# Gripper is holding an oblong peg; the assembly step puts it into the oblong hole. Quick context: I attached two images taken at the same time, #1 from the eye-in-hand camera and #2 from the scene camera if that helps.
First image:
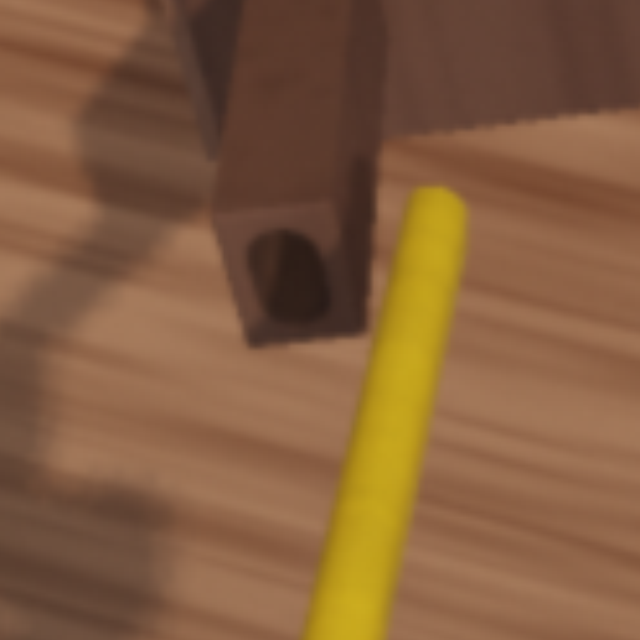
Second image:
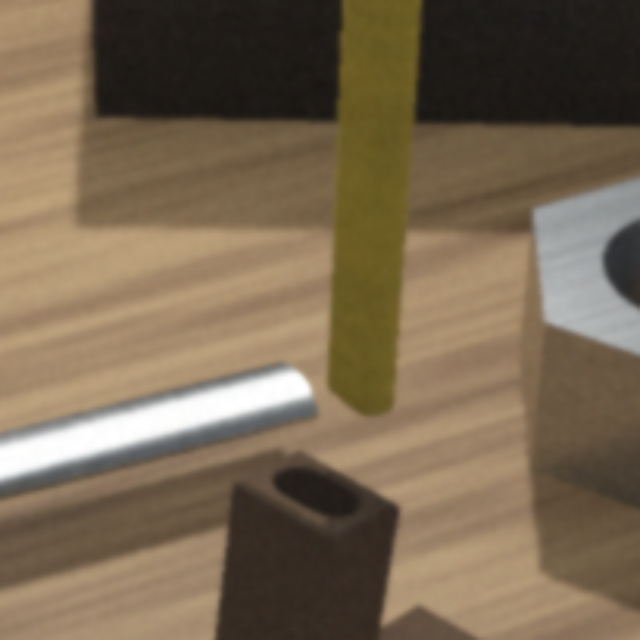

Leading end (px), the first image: (436,227)
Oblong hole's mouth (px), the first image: (288,280)
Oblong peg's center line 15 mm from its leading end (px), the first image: (397,399)
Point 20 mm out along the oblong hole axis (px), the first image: (262,510)
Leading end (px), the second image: (360,396)
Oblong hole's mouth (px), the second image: (317,491)
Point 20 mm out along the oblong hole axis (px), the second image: (347,283)
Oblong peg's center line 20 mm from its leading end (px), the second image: (371,201)
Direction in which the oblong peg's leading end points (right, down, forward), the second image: [-0.08, 0.77, 0.64]
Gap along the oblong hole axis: 0.3 cm
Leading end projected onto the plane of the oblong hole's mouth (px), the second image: (356,422)
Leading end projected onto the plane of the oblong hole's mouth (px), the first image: (437,199)

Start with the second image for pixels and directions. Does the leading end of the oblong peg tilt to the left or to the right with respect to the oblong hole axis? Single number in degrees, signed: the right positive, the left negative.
4.3

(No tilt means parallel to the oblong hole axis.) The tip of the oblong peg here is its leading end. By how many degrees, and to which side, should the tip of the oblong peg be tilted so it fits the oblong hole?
4.3° to the left

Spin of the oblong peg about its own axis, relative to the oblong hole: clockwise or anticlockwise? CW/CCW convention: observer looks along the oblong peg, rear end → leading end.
Clockwise

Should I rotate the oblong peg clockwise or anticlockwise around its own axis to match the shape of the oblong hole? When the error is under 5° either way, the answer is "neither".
Anticlockwise

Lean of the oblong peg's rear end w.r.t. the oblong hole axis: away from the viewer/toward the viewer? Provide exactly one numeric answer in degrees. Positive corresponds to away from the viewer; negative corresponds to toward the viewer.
-6.1

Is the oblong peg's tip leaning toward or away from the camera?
It's leaning away from the camera.

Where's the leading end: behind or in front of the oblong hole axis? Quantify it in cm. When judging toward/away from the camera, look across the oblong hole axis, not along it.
1.2 cm behind

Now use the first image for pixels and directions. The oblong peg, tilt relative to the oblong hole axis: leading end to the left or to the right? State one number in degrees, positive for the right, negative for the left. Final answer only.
7.2

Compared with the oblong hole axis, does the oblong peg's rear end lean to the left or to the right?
Left
